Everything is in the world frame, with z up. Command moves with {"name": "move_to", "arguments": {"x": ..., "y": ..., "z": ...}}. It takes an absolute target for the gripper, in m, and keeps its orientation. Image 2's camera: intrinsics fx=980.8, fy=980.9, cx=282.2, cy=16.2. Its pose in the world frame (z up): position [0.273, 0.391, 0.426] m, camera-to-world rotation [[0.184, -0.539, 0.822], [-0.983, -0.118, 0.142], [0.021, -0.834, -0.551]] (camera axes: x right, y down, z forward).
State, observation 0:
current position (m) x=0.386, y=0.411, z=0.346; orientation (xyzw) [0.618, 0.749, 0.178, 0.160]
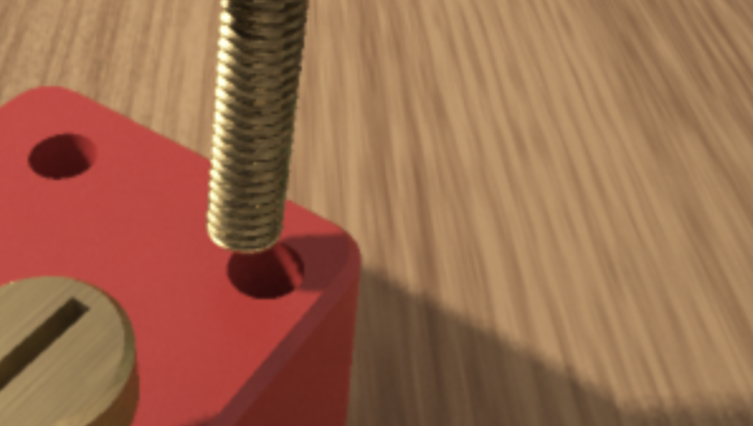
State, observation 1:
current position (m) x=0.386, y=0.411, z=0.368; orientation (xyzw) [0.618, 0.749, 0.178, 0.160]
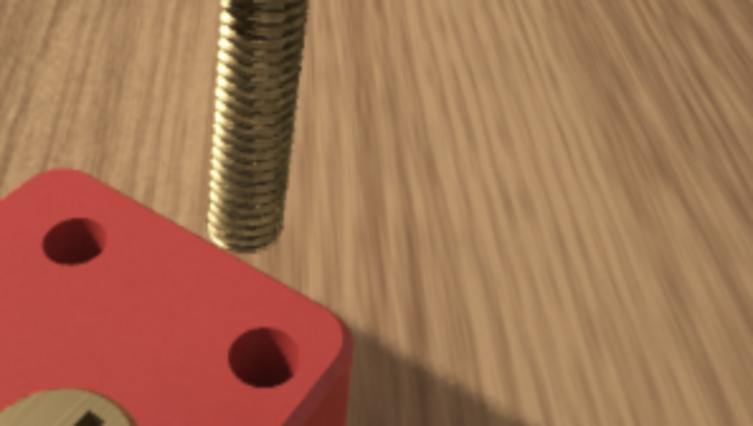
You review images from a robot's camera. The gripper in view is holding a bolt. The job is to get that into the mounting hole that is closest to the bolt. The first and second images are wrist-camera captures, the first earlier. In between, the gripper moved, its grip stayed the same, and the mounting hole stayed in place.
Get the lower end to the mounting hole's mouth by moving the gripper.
{"name": "move_to", "arguments": {"x": 0.385, "y": 0.407, "z": 0.339}}

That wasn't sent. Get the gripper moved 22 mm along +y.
{"name": "move_to", "arguments": {"x": 0.386, "y": 0.433, "z": 0.368}}
